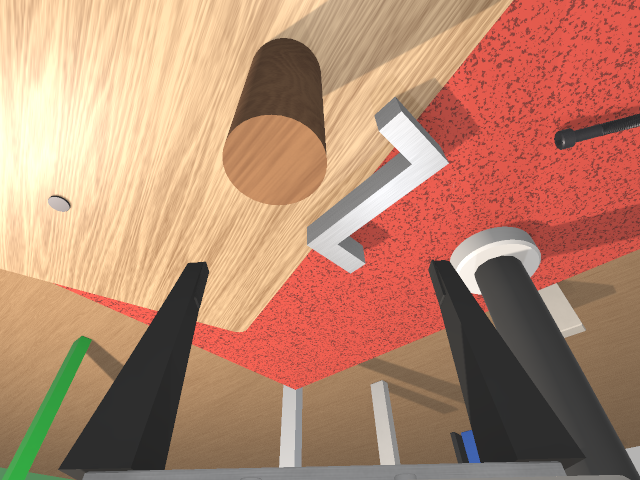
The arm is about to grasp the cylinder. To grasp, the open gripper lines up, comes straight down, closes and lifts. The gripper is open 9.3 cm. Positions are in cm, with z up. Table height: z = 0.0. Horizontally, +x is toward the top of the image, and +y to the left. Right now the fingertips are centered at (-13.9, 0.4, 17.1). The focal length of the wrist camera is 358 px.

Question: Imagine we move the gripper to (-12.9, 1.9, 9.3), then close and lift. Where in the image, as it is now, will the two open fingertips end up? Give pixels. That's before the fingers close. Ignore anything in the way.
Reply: (206, 149) and (373, 149)

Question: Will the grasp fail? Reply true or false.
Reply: false

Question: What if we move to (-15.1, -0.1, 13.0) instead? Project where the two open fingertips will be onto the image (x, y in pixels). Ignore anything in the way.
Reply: (239, 222) and (416, 221)

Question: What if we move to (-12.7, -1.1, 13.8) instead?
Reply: (249, 194) and (449, 193)

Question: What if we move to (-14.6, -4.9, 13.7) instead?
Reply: (331, 223) and (514, 222)

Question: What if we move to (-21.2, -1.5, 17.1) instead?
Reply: (270, 352) and (435, 350)

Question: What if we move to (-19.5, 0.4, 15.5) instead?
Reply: (235, 312) and (401, 310)

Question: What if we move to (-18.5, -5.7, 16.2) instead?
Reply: (346, 310) and (520, 308)

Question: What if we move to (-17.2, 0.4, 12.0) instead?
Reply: (238, 238) and (396, 237)

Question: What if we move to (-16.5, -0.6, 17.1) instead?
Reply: (241, 302) and (438, 300)
